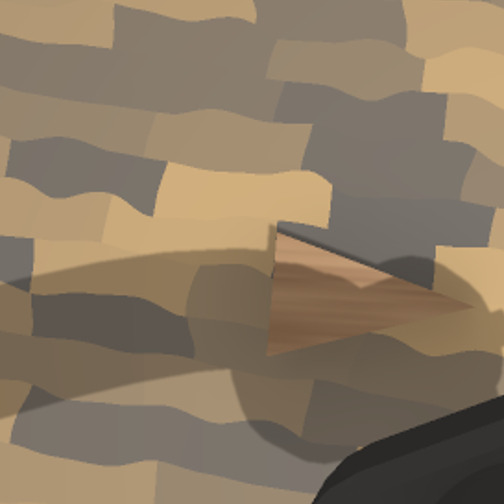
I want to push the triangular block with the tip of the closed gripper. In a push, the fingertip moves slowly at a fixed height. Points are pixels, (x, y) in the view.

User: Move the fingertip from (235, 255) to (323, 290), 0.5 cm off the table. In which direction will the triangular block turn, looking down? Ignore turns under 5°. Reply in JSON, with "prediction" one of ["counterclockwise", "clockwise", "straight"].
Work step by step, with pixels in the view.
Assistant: In the view, it goes mostly right.
The center of mass is at (343, 298).
The push's line passes through the center of mass.
Pushing right, through the center of mass, slides it with almost no turn.
Answer: {"prediction": "straight"}
